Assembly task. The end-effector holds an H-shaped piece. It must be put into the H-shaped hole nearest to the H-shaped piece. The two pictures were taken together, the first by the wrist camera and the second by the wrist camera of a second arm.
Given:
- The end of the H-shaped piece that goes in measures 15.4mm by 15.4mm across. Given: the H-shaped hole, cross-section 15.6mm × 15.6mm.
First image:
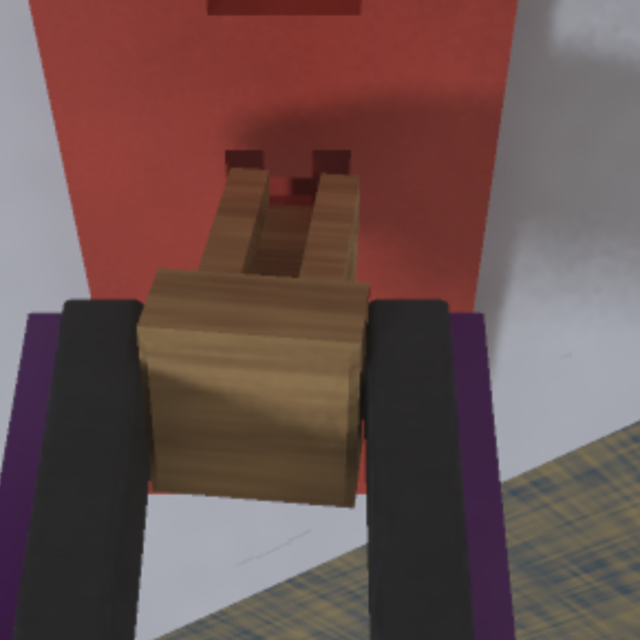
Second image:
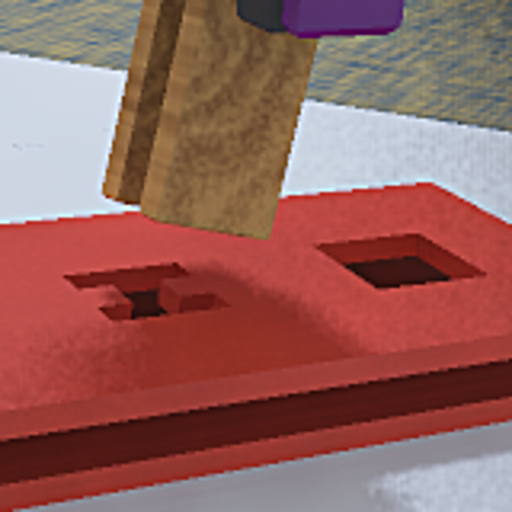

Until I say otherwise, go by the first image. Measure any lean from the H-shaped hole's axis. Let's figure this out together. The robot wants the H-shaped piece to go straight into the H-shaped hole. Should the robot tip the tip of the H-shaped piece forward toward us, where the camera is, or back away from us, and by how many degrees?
Forward toward us, 14 degrees.
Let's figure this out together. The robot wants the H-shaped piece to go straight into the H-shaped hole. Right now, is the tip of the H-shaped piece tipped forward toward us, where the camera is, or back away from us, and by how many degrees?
Back away from us, 14 degrees.
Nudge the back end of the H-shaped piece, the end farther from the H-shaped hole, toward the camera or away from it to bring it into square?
Away from it
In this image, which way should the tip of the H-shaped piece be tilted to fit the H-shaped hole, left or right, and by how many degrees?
Left, 7 degrees
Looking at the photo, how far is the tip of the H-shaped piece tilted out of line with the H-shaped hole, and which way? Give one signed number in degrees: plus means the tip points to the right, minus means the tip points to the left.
7°
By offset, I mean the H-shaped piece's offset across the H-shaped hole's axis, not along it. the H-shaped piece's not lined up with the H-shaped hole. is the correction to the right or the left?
to the left
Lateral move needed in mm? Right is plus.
-0.9 mm
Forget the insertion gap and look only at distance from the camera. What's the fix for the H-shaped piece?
Move it away from the camera.
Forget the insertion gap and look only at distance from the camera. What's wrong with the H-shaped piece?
Too close to the camera.
